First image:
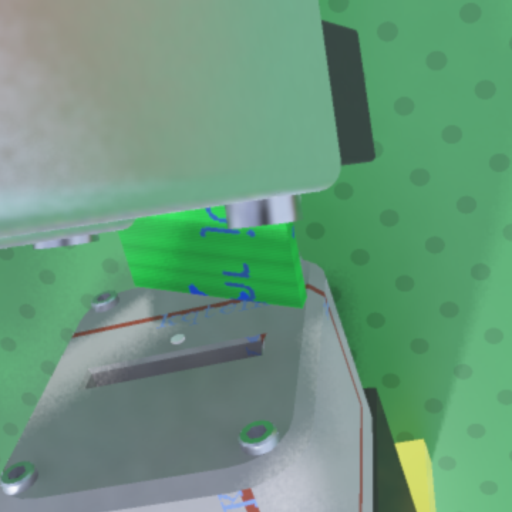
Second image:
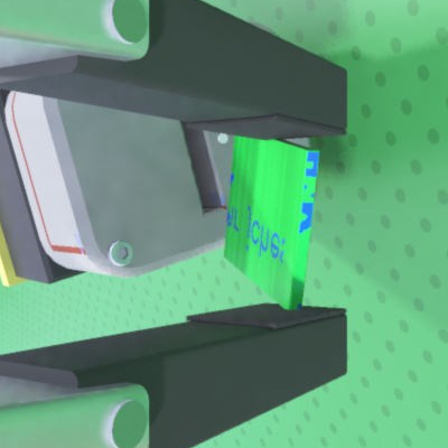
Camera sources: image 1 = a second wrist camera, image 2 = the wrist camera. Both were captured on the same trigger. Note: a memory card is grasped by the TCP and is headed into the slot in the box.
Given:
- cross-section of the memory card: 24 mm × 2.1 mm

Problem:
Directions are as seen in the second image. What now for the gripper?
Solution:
Swing the memory card's back end 10.8° up in the image and 12.6° away from the camera, pivoting on its leading end. Twist it 15.8° counterclockwise, as seen from its back end. Move the memory card 9.7 mm up in the image and 1.5 mm towards the camera. Then push it straight in.
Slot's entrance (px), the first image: (171, 362)
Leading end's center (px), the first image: (218, 292)
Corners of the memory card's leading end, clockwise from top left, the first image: (141, 277), (307, 298), (302, 309), (135, 287)
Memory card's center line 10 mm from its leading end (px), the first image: (203, 235)
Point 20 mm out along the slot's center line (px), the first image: (121, 235)
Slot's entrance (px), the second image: (198, 144)
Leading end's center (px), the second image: (234, 192)
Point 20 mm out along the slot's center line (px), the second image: (252, 134)
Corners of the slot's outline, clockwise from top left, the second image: (171, 78), (190, 74), (223, 207), (205, 213)
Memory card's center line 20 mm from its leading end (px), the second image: (274, 215)
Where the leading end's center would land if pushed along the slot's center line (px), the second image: (211, 194)
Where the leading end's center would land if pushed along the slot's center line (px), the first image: (238, 347)
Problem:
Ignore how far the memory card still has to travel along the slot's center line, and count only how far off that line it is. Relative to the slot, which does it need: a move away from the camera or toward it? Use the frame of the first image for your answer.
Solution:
away
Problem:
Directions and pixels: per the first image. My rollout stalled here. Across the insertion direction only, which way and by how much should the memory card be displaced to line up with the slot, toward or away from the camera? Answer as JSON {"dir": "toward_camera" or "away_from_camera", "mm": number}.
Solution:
{"dir": "away_from_camera", "mm": 3.2}
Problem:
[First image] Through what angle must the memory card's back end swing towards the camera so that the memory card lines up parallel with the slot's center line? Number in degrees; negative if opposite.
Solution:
-16.1
